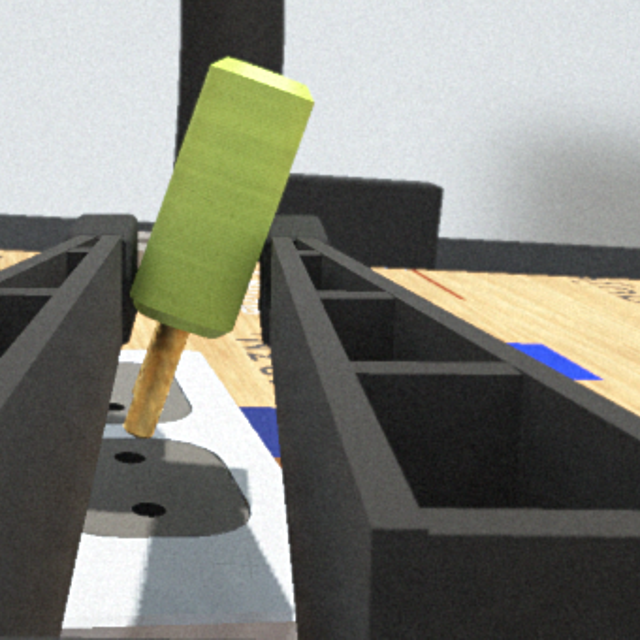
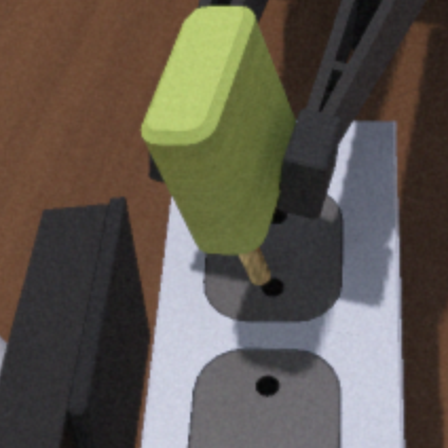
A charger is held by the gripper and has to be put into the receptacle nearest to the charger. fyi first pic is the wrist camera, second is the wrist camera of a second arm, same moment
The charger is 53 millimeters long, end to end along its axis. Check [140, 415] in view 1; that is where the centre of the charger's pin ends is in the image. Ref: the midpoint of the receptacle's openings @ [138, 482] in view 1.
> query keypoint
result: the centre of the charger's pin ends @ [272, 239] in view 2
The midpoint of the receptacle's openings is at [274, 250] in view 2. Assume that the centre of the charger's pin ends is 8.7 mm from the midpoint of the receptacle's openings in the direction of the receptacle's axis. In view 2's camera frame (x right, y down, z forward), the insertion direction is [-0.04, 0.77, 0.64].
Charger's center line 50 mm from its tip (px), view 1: [255, 93]
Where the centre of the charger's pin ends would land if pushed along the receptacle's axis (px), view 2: [273, 265]
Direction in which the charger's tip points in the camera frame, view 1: [-0.34, 0.94, 0.06]
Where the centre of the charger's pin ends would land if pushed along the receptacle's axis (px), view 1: [136, 472]
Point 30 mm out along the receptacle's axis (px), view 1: [155, 279]
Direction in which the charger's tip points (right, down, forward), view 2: [0.22, 0.74, 0.63]
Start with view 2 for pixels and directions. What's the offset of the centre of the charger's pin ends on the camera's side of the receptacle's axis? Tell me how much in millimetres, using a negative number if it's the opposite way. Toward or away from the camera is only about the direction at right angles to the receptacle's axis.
3.8
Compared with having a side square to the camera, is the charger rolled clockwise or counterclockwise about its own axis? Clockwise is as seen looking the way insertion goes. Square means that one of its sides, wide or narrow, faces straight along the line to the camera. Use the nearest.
Clockwise
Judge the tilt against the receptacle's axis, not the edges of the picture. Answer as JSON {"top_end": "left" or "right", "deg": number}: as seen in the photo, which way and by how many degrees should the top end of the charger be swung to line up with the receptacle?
{"top_end": "right", "deg": 15}
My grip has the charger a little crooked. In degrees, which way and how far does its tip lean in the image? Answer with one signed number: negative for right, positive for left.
-15°
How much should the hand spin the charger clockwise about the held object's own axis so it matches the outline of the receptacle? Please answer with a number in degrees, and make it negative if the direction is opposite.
-12
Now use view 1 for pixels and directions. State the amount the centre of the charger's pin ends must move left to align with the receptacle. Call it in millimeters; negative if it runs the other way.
-0.5
